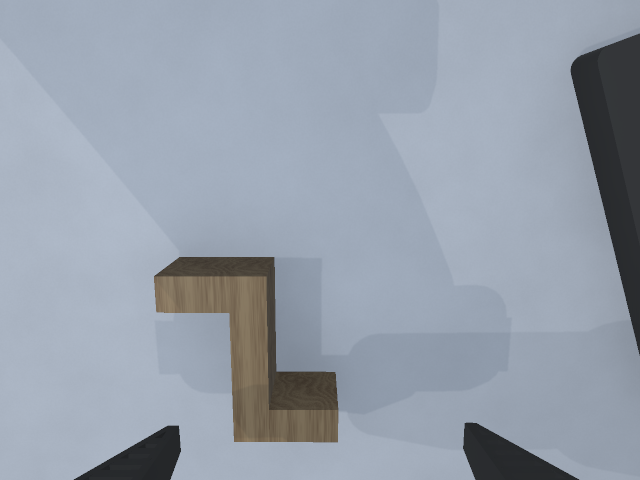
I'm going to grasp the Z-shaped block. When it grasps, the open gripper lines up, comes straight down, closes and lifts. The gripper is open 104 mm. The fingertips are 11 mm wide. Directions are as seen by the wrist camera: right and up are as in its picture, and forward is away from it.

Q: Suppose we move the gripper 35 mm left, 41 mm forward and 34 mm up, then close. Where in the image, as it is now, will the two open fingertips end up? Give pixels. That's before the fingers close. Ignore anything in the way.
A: (132, 325) and (358, 322)

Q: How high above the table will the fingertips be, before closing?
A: 14 mm

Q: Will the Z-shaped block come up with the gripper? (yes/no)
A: yes

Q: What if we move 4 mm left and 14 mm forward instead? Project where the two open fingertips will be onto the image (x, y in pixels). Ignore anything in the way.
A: (180, 422) and (441, 420)

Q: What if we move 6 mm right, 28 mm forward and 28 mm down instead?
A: (213, 475) and (455, 473)

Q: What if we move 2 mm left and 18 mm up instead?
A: (173, 388) and (457, 385)
